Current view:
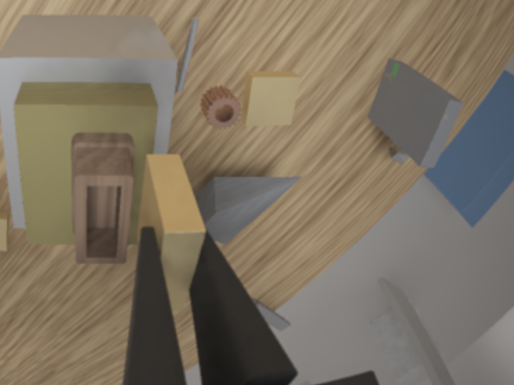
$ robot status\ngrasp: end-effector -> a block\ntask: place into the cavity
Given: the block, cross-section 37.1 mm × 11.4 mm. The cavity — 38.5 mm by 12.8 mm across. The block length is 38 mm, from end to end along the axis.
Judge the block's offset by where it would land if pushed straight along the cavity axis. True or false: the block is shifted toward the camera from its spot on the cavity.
True
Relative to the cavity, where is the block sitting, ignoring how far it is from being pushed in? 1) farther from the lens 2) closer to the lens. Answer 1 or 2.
2
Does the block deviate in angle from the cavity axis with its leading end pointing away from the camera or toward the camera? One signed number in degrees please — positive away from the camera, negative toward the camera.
0
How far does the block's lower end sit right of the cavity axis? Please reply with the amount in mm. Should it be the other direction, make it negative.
21.7
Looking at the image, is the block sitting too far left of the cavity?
No
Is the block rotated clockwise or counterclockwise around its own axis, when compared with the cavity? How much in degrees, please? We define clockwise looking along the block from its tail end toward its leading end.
0°
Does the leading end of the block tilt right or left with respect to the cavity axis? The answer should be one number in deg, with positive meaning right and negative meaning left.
-1
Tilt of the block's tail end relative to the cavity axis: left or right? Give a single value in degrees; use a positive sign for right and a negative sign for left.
1
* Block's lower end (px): x=157, y=196
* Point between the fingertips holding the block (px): x=169, y=244
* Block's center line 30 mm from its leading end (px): x=170, y=256
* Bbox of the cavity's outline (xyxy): [86, 185, 121, 257]
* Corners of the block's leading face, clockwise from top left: x=146, y=154, x=179, y=154, x=165, y=232, x=137, y=233
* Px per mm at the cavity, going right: 2.5
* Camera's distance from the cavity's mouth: 16.3 cm
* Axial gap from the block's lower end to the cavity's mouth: 3.3 mm
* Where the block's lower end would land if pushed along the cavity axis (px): x=155, y=191
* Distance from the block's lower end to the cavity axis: 25.6 mm
